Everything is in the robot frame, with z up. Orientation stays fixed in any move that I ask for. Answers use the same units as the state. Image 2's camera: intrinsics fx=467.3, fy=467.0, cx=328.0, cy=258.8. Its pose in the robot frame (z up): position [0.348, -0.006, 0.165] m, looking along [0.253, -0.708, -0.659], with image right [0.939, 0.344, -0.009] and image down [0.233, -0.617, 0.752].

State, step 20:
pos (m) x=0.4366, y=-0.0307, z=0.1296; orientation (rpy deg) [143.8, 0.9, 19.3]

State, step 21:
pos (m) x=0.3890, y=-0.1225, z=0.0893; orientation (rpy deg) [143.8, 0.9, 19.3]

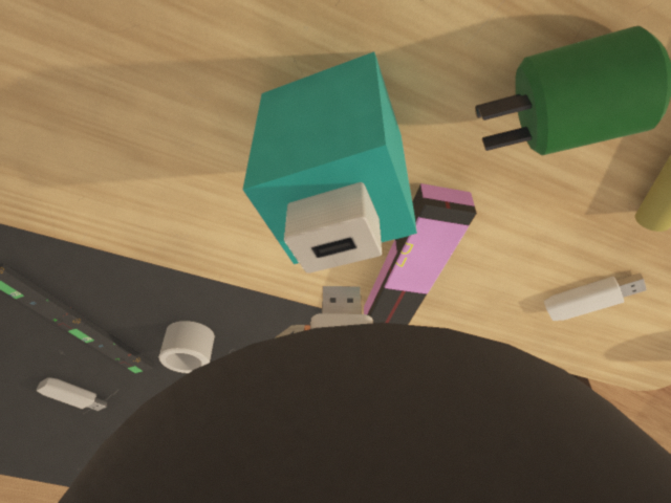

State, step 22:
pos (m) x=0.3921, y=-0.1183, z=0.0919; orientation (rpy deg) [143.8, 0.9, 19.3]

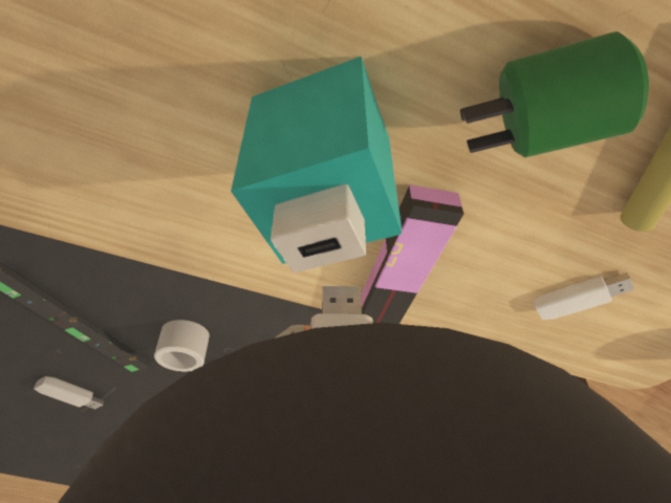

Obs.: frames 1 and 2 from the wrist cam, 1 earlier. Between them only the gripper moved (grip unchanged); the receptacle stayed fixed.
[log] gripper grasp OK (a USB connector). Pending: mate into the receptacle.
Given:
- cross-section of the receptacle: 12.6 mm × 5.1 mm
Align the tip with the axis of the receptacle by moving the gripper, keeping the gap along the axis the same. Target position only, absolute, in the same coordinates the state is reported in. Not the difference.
x=0.3803, y=-0.1062, z=0.0919

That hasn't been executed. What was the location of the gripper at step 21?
x=0.3890, y=-0.1225, z=0.0893
